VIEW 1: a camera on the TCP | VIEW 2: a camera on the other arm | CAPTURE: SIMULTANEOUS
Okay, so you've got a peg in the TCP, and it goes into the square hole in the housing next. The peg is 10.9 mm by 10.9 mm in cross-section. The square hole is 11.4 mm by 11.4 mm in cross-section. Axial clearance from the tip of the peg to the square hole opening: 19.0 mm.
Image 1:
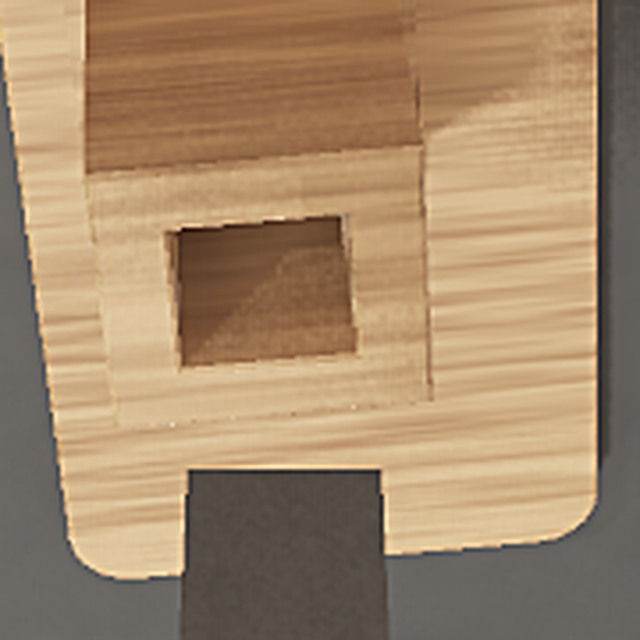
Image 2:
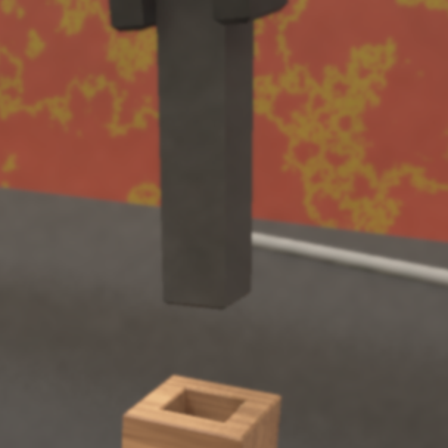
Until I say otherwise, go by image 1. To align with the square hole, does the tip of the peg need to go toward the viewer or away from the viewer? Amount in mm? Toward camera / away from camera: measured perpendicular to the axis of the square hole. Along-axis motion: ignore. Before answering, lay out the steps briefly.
Image 1: tip at (284, 531), square hole at (264, 295)
Image 2: tip at (207, 299), square hole at (204, 404)
Let g be the gap along the axis, d the offset away from image 1's camera, and s the offset to the right in image 1
s ≈ 0.0 mm
In image 1 it looks 13.2 mm out along the axis: 0.65 g + 0.76 d = 13.2
In image 2 it looks 17.1 mm out along the axis: 0.92 g - 0.36 d - 0.13 s = 17.1
Solving: g = 19.0 mm, d = 1.1 mm
Final answer: 1.1 mm toward
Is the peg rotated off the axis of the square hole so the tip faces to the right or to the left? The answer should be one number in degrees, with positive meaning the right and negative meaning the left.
4
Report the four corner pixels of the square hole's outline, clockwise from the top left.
(167, 232), (350, 217), (358, 356), (182, 371)
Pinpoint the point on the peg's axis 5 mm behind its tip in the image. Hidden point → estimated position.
(284, 598)
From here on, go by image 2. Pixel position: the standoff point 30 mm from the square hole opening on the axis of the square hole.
(213, 231)
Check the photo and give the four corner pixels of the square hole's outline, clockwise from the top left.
(160, 409), (186, 387), (246, 399), (223, 422)
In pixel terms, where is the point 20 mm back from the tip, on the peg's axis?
(206, 175)
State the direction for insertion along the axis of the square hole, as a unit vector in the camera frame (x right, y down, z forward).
[-0.01, 0.93, 0.36]
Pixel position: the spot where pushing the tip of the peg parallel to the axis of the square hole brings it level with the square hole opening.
(201, 406)
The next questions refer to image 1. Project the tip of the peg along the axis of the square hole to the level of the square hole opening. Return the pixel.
(265, 309)
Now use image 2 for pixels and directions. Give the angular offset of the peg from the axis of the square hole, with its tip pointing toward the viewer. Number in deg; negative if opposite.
1
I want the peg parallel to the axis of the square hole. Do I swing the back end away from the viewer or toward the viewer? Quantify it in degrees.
1° toward
